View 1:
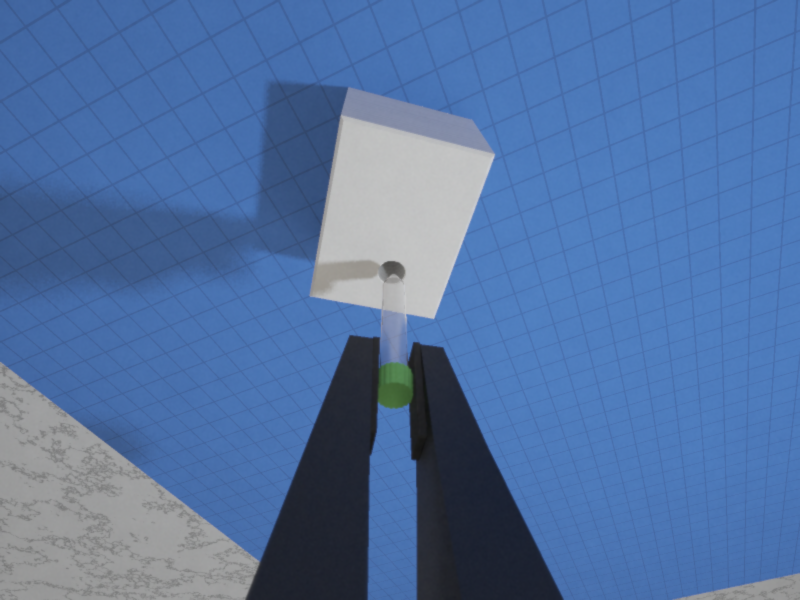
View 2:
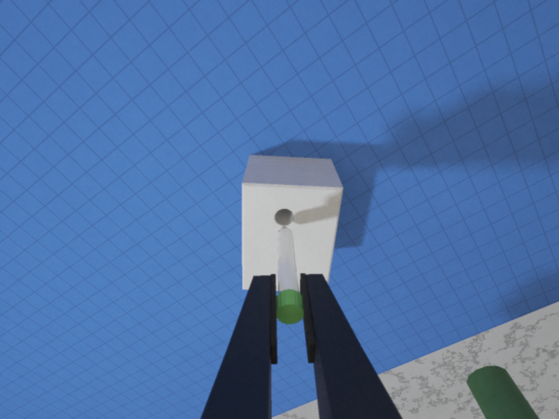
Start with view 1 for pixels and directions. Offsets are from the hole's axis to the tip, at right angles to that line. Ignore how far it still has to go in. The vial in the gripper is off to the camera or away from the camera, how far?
To the camera, 2.6 mm.
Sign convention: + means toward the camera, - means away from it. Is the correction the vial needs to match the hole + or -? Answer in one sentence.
The correction is -.
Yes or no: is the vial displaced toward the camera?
Yes
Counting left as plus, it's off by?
-0.8 mm
